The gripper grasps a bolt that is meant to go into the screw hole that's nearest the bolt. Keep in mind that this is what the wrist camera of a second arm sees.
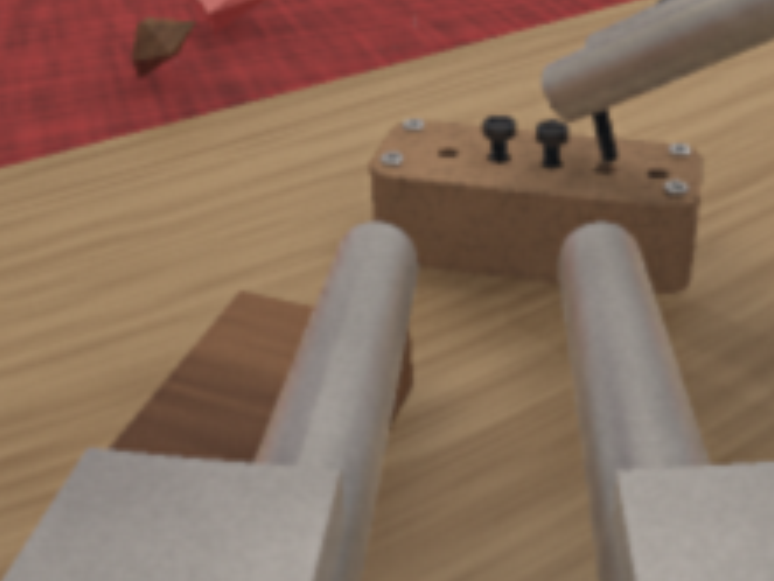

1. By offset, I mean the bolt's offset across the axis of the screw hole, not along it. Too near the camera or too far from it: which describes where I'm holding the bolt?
Too near the camera.
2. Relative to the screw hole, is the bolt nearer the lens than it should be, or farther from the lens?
Nearer
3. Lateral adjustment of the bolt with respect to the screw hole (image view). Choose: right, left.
Left
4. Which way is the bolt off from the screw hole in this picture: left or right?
right
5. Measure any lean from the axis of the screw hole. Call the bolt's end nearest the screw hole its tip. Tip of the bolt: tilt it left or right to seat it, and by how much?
Left by 14.9°
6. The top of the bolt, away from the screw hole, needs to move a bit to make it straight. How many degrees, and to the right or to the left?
14.9° to the right
